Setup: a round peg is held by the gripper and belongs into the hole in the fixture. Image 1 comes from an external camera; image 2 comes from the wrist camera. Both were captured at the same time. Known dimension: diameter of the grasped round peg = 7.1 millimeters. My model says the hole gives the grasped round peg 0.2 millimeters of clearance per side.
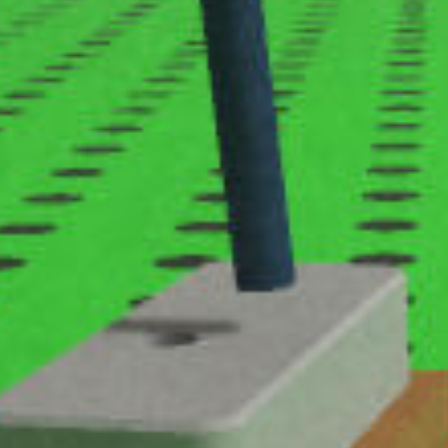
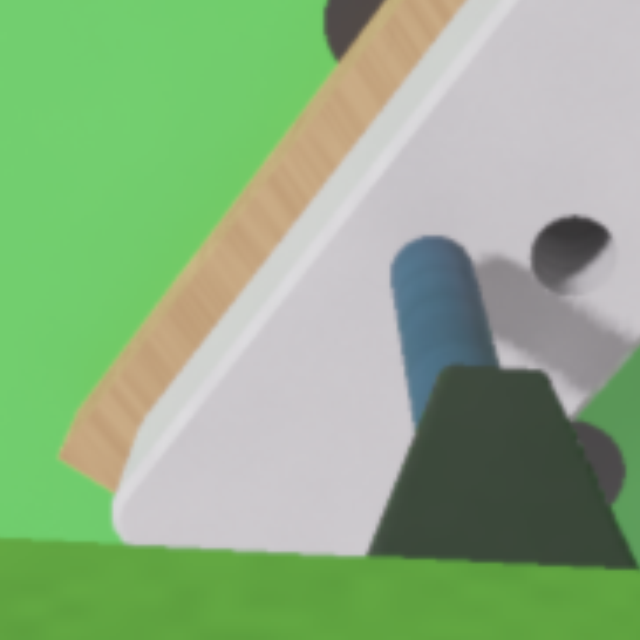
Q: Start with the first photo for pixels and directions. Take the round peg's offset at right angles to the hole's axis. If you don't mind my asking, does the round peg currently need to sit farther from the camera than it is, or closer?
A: closer
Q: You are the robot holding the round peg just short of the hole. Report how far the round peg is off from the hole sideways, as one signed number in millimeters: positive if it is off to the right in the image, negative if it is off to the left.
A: +11.5 mm
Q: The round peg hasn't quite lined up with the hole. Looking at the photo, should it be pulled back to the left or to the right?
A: It should be pulled back to the left.
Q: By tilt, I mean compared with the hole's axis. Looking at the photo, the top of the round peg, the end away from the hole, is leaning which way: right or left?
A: left
